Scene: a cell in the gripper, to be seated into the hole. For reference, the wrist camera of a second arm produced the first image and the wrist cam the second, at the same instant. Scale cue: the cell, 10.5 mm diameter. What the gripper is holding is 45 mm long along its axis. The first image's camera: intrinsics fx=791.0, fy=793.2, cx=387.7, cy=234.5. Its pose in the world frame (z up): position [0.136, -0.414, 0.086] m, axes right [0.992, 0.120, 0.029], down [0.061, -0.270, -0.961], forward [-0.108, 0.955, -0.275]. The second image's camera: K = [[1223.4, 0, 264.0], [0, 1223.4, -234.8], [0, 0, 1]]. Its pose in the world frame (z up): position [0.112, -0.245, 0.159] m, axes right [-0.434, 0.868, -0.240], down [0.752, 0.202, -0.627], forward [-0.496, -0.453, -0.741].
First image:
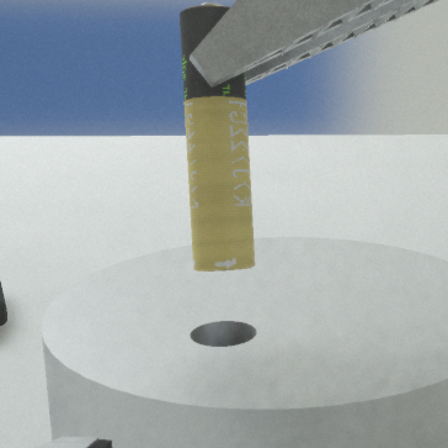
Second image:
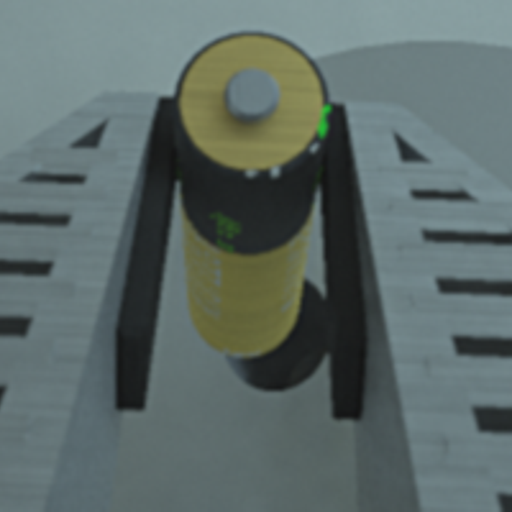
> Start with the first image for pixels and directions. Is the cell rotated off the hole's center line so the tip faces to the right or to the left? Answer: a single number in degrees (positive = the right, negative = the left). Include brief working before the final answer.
Tip at (224,269)
30 mm back along its center line: (215,94)
If it were straight, that would be at (219,93)
The difference has a component of 4.3 px to the left
At about 6.12 px/mm, that's 4.3 / 6.12 = 0.7 mm
Its upper end leans asin(0.7 / 30) = 1° that way, so its tip points to the right
Answer: 1
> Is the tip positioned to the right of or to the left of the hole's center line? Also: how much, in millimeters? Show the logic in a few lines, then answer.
Tip at (224,269), hole at (223,333)
Gap along the axis ≈ 12.0 mm
Pushed straight in, it lands at (226,333)
Its miss has a component of 2.8 px to the right
Scale that way ≈ 5.78 px/mm
Offset = 2.8 / 5.78 = 0.5 mm
Answer: 0.5 mm right
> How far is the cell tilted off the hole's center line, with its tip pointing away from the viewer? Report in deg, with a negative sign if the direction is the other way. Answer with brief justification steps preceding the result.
If it were straight, the cell would be seen about 72° from end-on
It's seen about 87° from end-on
Its upper end leans 87 - 72 = 15° away from the viewer, so its tip points toward the viewer
Answer: -15
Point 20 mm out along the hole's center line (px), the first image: (220,224)
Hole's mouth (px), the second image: (276,329)
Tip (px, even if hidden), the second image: (243,298)
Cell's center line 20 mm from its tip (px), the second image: (246,225)
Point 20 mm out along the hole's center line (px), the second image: (224,265)
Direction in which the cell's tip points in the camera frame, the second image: [-0.03, 0.64, 0.77]
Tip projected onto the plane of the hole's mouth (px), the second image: (273,334)
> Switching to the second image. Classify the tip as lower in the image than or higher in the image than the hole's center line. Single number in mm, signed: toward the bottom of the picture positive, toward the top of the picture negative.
0.5
